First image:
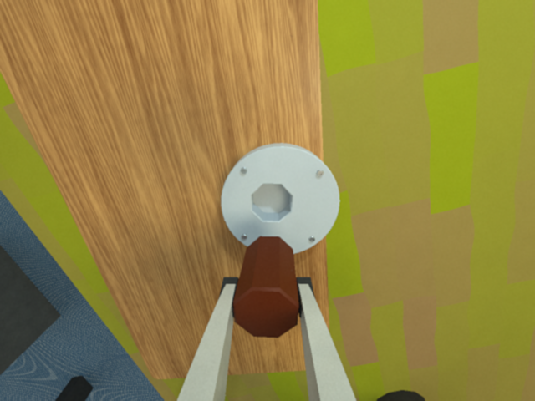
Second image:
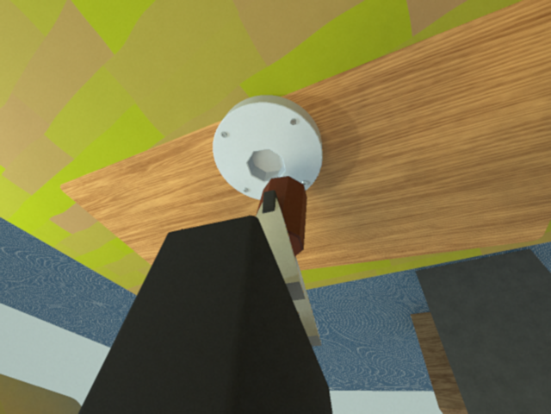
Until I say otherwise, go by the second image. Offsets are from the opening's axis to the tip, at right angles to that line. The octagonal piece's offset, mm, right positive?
21.9 mm

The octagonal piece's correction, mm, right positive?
-21.9 mm

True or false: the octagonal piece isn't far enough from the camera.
True

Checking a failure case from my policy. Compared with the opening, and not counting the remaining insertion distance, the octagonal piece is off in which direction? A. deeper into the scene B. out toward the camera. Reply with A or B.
B
